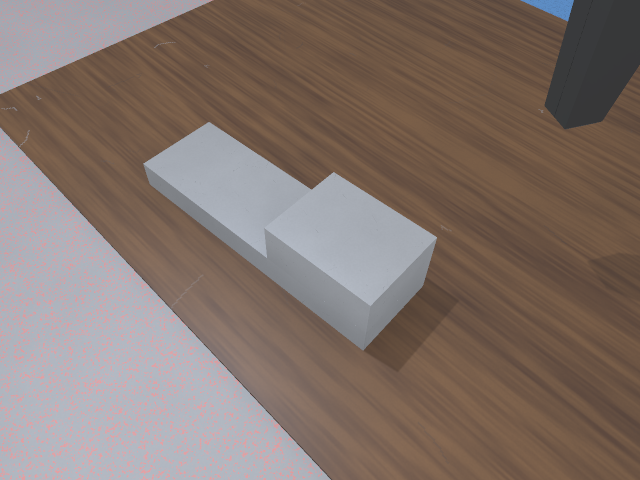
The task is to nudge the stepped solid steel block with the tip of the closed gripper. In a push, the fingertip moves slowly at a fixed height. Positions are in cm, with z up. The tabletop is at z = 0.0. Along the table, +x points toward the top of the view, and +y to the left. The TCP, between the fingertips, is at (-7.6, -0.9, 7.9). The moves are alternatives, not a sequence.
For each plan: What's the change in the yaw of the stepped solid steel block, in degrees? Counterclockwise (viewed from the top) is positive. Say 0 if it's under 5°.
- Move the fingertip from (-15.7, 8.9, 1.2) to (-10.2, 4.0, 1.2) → 34
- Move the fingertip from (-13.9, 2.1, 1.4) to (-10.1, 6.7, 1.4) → 0
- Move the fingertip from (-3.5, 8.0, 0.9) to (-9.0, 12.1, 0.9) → 46
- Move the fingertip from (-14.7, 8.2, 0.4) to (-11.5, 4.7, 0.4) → 26
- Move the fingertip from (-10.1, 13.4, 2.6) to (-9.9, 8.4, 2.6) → 20
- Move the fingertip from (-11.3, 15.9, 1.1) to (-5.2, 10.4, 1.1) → -36
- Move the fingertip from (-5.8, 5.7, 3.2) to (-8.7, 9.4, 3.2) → -21
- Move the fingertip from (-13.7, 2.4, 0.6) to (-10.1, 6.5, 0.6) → 0
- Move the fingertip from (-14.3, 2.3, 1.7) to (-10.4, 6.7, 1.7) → 0
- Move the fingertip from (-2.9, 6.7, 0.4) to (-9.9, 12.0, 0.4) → 49
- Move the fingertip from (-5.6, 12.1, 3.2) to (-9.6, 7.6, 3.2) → 0
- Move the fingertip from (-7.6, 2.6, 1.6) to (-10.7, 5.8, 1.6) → -19
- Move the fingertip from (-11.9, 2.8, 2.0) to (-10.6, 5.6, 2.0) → 0
